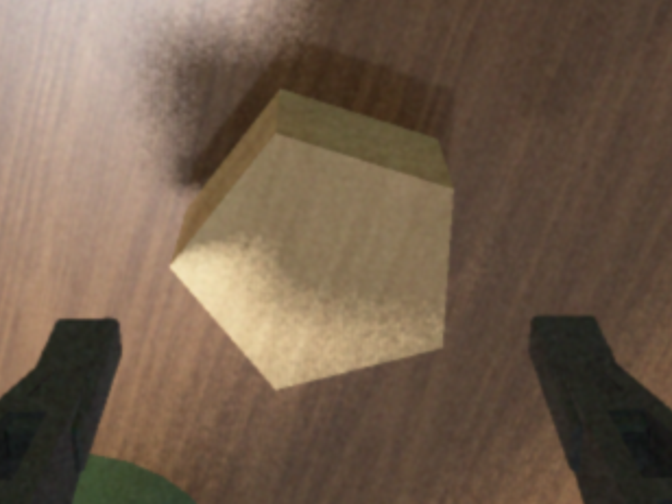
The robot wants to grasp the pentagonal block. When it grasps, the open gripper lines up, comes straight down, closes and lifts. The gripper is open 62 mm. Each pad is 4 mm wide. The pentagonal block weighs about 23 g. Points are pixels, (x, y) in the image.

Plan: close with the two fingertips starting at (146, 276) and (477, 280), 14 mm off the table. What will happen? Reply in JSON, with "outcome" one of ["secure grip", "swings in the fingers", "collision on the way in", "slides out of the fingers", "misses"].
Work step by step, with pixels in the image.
Way in: clear.
The fingers overlap it by 8 mm from their tips.
Width at the pads: 45 mm
Once gripped, the pads press on it about 20° from head-on.
Weight: about 23 g
Center of mass: (322, 238), 7 mm horizontally from the middle of where it's gripped
The pads can hold that.
Answer: {"outcome": "secure grip"}
